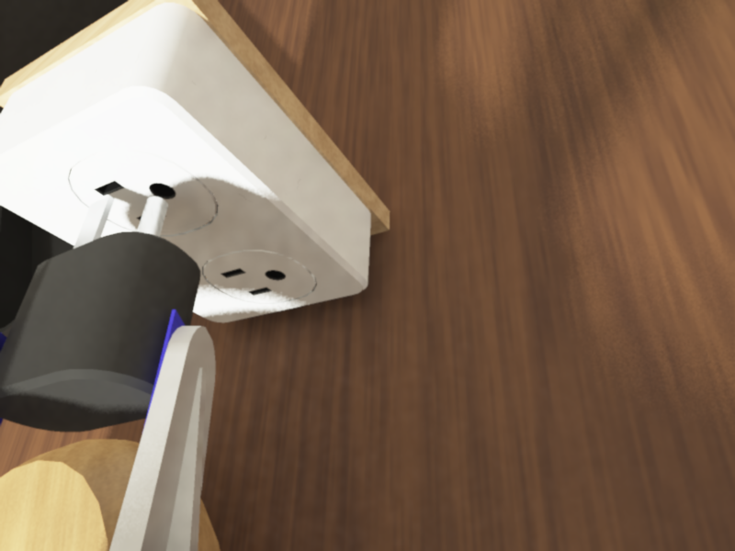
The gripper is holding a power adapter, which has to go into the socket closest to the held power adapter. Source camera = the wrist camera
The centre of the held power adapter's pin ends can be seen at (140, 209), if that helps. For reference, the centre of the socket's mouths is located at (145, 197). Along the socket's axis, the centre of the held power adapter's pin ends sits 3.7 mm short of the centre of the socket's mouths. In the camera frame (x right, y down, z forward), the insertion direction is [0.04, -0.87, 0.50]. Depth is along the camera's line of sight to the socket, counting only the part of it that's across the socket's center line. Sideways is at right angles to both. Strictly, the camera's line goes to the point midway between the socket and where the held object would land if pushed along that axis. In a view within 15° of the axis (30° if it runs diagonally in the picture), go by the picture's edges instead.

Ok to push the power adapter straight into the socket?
No. Swing the power adapter's rear end 5° away from the viewer, pivoting on its tip. Then slide it straight in.
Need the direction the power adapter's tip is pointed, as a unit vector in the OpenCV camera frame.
[0.00, -0.83, 0.56]
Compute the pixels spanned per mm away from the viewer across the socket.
2.3
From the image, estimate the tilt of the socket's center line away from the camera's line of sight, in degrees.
56
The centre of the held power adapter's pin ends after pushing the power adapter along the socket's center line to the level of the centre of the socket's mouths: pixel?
(144, 197)
